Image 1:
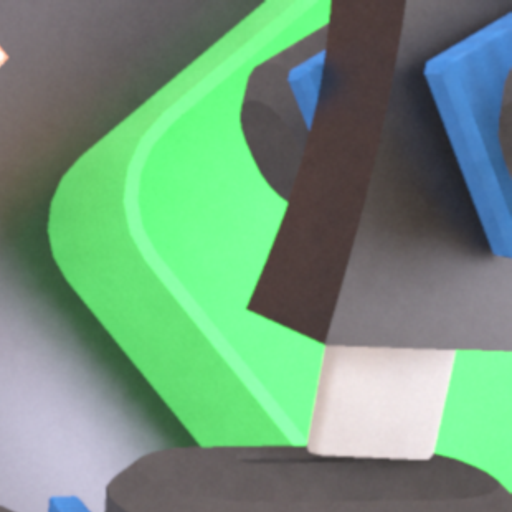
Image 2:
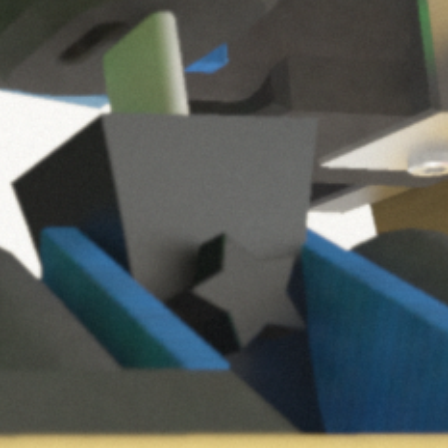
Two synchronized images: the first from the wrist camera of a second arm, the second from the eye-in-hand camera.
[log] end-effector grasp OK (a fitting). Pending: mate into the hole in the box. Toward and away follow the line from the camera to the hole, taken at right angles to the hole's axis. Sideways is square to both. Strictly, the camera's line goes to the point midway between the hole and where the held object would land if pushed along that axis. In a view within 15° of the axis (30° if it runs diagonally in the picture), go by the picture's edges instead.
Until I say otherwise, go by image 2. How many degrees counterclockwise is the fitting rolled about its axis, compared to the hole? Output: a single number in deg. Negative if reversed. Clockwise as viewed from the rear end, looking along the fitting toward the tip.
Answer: -1
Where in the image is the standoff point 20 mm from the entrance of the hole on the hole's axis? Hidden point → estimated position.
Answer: x=114, y=315
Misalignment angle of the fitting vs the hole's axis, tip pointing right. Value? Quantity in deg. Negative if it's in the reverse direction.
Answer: -1
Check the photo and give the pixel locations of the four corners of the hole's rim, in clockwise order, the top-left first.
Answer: x=51, y=63, x=101, y=23, x=128, y=23, x=76, y=64
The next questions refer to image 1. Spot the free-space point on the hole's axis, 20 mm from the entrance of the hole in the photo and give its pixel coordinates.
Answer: x=335, y=168
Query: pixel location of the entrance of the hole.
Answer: x=301, y=457
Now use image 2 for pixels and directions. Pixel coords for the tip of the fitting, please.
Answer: x=136, y=35
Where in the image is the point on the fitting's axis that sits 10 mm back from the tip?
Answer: x=155, y=170
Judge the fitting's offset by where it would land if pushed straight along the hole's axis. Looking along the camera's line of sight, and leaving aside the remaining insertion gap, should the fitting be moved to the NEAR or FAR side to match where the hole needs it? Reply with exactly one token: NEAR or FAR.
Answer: FAR
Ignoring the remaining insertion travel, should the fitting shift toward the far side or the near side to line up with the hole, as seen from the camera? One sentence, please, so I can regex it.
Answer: It should shift toward the far side.
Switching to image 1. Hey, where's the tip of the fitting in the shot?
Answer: x=368, y=454
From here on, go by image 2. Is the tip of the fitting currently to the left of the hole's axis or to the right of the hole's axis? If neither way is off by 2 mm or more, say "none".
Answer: right
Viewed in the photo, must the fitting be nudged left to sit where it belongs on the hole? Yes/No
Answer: Yes
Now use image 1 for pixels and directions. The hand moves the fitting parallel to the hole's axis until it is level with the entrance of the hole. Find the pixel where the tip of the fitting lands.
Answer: x=367, y=463
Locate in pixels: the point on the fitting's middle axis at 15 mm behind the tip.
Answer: x=412, y=235
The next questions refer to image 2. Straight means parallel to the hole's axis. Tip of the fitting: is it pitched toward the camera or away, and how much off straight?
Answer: Away, 3°
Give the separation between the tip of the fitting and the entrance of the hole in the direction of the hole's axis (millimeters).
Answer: 1
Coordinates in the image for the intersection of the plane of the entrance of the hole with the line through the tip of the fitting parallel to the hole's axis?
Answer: x=135, y=26
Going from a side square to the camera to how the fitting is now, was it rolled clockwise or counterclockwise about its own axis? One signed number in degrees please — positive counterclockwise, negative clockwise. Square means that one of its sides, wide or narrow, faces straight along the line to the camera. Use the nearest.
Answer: -30
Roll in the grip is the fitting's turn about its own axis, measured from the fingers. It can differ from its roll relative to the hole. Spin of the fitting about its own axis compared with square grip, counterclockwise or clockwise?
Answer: clockwise
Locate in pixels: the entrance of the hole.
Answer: x=88, y=44
